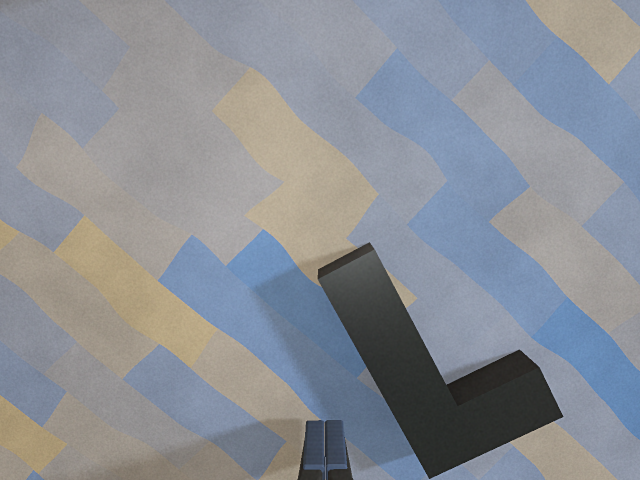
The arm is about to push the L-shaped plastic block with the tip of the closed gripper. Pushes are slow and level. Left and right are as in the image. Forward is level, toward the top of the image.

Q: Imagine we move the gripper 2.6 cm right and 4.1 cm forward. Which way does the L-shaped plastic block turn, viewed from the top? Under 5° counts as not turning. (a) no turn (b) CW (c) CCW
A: b
